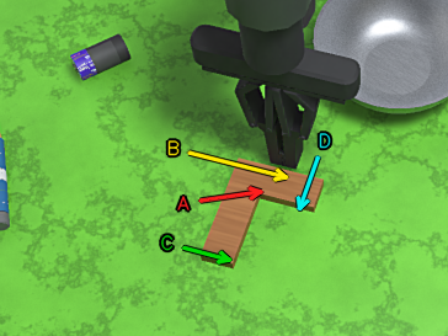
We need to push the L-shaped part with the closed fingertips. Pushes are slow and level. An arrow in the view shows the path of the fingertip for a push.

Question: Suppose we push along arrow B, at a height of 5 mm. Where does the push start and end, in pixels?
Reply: From (189, 152) to (285, 177)

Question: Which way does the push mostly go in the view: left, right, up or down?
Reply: right

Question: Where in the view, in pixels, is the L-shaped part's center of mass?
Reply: (254, 204)

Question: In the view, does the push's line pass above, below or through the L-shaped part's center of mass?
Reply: Above it

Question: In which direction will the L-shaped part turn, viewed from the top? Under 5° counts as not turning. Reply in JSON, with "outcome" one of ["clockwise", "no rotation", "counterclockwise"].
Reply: {"outcome": "clockwise"}
